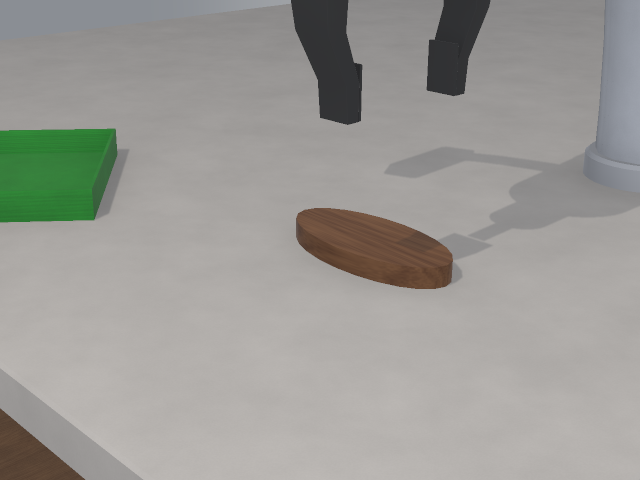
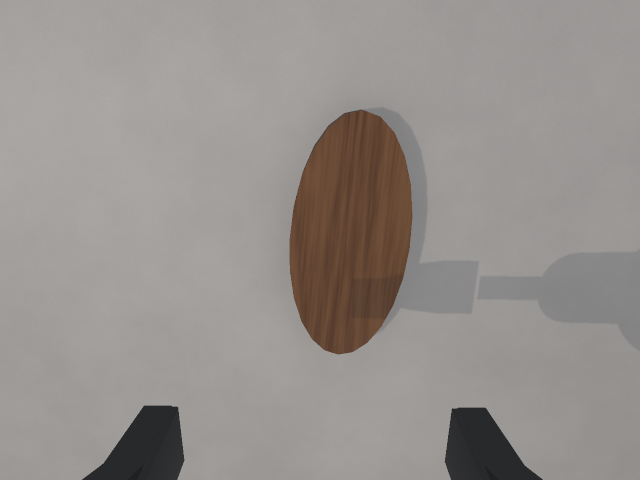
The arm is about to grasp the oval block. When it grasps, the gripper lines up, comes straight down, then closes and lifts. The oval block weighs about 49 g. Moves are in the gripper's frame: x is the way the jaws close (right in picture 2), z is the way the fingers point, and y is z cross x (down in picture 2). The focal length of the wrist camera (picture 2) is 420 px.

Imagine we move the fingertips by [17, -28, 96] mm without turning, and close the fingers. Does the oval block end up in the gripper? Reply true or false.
true

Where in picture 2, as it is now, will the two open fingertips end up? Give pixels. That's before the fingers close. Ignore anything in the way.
[268, 245] and [430, 246]
